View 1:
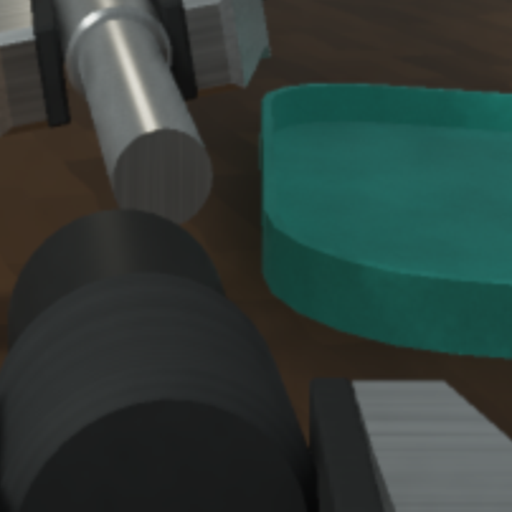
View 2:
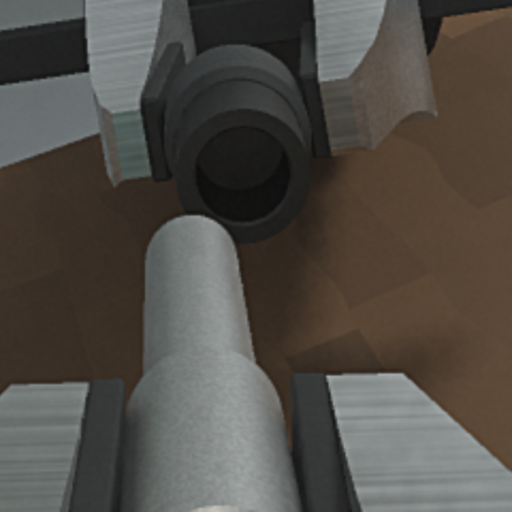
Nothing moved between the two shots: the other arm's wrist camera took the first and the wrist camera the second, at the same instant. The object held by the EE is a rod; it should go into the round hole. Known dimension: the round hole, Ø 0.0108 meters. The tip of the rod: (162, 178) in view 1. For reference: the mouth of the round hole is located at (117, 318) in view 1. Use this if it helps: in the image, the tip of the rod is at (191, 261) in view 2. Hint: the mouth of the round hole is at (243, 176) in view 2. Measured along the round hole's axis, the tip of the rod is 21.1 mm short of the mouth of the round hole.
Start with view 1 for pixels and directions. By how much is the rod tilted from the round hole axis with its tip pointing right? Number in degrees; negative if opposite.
+1
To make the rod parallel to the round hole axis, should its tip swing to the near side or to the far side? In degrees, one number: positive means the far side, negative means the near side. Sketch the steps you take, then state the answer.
Tip at (162, 178)
30 mm back along its center line: (117, 55)
If it were straight, that would be at (126, 62)
The difference has a component of 9.8 px to the near side
At about 9.21 px/mm, that's 9.8 / 9.21 = 1.1 mm
Its back end leans asin(1.1 / 30) = 2° that way, so its tip points to the far side
Answer: -2
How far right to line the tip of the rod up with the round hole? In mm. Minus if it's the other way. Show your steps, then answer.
Tip at (162, 178), round hole at (117, 318)
Gap along the axis ≈ 21.1 mm
Pushed straight in, it lands at (201, 302)
Its miss has a component of 86.1 px right
Scale that way ≈ 14.28 px/mm
Offset = 86.1 / 14.28 = 6.0 mm
Answer: -6.0
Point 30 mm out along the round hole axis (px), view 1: (85, 150)
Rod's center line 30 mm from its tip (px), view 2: (204, 435)
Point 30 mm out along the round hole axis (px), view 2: (260, 301)
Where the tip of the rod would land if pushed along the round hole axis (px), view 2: (190, 179)
